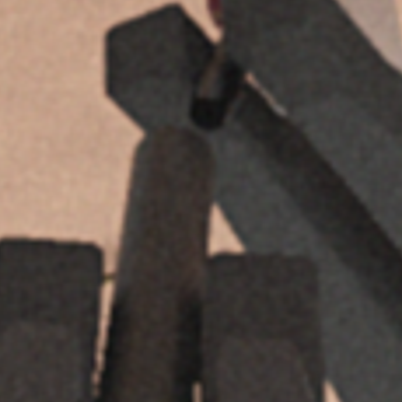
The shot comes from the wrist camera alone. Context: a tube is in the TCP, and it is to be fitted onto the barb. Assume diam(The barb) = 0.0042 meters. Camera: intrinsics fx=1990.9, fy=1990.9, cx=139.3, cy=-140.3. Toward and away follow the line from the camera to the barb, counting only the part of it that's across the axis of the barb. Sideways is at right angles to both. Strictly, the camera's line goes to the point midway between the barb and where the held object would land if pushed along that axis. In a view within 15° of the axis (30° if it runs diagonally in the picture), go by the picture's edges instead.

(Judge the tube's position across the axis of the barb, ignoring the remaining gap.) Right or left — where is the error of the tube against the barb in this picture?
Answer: Left
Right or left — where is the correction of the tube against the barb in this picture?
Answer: Right
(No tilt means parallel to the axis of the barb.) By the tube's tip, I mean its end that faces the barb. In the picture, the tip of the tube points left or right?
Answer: left
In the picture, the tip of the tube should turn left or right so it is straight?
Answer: right
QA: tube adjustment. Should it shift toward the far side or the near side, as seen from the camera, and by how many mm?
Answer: Near side, 2.6 mm
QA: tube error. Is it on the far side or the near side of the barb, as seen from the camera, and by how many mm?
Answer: Far side, 2.6 mm
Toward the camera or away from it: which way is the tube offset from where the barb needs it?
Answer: Away
